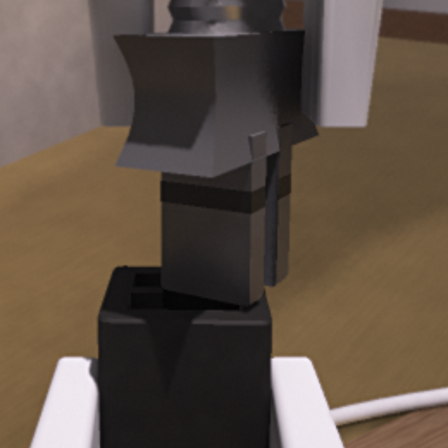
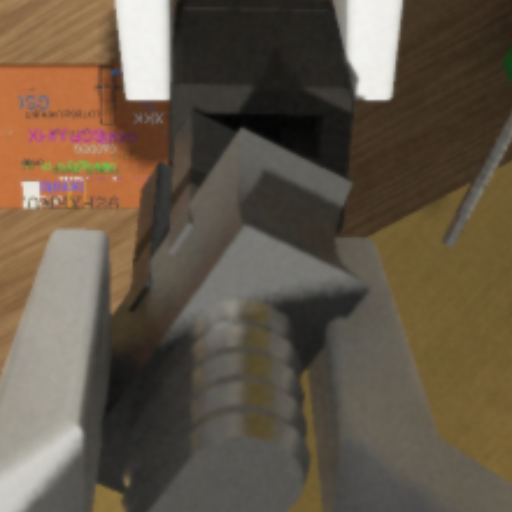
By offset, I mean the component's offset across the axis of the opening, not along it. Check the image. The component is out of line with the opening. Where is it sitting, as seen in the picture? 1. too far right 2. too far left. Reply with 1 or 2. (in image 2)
2
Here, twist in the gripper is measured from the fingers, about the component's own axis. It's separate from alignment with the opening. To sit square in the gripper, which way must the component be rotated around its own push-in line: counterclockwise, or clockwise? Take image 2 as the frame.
It must be rotated counterclockwise, by 28 degrees.
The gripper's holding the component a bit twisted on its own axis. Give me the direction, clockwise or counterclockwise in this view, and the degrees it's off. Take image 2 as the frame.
Clockwise, 28°
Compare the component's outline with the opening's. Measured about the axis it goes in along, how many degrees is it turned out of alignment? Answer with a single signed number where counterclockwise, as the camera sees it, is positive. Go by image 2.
-28 degrees
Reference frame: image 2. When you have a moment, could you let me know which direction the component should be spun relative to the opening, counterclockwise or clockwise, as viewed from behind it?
Counterclockwise
